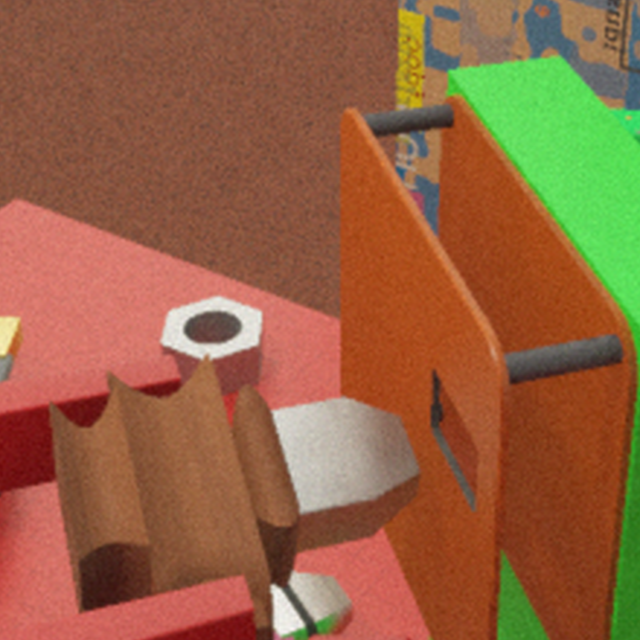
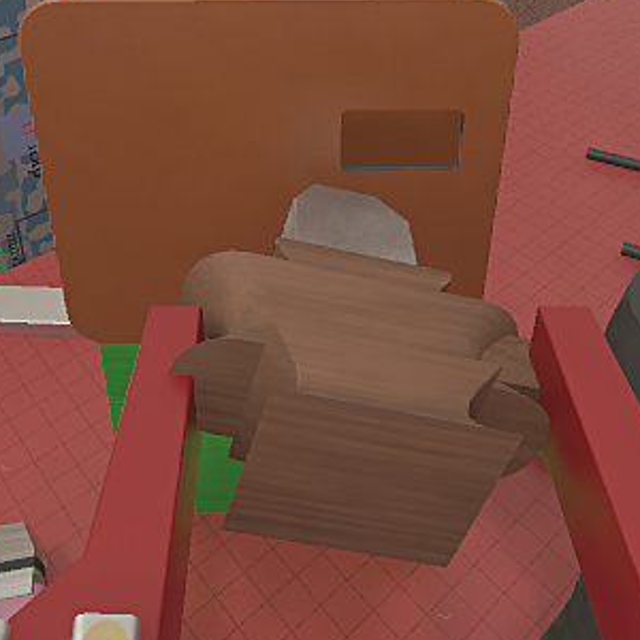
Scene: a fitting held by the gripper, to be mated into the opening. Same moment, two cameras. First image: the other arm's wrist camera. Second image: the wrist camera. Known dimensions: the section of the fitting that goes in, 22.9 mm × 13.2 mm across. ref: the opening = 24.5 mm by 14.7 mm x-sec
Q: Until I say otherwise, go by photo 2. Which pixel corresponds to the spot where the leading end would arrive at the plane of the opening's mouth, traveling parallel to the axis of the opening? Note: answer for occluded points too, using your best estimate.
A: (338, 192)
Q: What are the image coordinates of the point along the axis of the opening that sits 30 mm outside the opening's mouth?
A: (423, 237)
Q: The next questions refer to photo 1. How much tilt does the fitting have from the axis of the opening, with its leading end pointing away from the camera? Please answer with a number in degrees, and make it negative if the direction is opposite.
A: 0
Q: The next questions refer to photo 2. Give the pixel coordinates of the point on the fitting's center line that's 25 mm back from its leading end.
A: (347, 291)
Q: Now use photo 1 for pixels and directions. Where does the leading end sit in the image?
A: (408, 455)
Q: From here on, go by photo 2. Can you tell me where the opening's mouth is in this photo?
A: (400, 141)
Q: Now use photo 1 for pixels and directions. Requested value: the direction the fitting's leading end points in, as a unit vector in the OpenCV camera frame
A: [0.94, -0.13, 0.32]
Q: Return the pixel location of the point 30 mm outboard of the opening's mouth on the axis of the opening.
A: (286, 472)
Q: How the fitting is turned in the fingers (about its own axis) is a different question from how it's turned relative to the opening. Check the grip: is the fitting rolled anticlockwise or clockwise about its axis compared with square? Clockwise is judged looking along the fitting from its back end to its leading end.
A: Clockwise
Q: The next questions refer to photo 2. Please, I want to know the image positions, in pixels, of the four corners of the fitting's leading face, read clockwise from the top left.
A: (313, 183), (376, 196), (365, 225), (303, 212)
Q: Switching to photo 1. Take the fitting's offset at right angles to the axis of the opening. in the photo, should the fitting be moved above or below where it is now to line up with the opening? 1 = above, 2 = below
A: 1
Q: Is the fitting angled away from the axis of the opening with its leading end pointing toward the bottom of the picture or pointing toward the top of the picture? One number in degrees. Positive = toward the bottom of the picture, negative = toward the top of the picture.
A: 0
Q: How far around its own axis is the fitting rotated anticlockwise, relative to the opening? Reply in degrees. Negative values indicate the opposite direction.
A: -15
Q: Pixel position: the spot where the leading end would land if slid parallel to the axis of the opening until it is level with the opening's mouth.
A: (429, 451)
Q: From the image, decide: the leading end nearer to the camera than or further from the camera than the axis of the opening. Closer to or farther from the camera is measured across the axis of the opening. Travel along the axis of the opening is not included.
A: Further
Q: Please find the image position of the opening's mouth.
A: (453, 438)
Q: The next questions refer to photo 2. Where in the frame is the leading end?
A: (339, 204)
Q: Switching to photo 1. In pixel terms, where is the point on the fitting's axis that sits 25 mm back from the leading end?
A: (276, 483)
